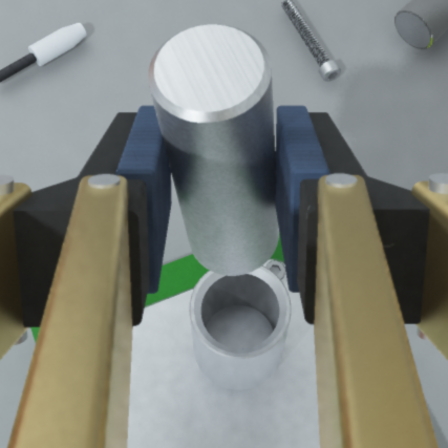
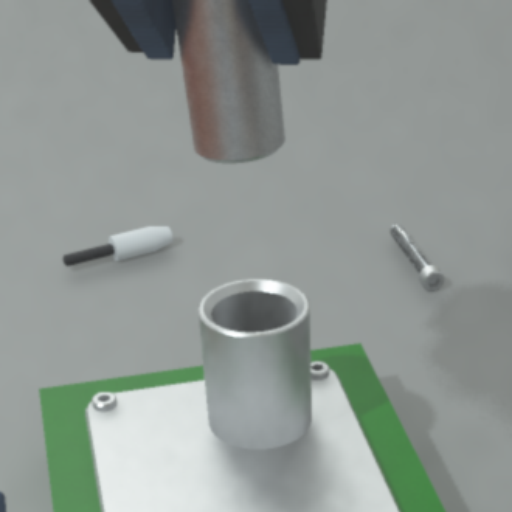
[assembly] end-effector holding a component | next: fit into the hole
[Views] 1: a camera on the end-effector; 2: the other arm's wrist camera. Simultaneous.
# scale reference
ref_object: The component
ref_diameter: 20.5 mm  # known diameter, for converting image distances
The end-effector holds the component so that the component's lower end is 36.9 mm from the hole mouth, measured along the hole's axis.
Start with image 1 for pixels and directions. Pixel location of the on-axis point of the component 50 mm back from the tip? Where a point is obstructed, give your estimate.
[215, 108]
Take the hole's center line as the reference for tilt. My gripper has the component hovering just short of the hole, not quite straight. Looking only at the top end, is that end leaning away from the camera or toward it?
Away from the camera.
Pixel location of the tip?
[234, 236]
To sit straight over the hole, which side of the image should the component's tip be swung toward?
Left
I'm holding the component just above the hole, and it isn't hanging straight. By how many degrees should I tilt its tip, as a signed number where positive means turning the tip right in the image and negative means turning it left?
-4°
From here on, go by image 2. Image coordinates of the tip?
[240, 148]
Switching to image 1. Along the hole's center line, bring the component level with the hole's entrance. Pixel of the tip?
[232, 292]
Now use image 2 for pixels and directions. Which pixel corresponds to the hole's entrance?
[253, 305]
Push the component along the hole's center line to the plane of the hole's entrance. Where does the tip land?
[249, 296]
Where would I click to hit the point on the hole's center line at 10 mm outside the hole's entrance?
[251, 268]
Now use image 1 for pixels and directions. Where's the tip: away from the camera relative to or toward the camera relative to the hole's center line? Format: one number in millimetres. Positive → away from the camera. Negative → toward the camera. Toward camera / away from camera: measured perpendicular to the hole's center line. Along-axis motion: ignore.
+4
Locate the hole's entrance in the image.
[240, 307]
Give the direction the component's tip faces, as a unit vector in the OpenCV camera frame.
[0.05, 0.52, 0.85]
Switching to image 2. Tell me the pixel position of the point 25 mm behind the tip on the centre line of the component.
[225, 29]
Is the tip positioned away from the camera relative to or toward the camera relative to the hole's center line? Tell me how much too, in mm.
Away, 5 mm
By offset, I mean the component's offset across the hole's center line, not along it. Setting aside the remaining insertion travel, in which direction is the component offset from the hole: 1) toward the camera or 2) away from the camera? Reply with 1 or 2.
2
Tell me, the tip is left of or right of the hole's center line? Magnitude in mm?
Left, 1 mm
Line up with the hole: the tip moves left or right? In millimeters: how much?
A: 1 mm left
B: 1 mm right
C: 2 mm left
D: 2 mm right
B
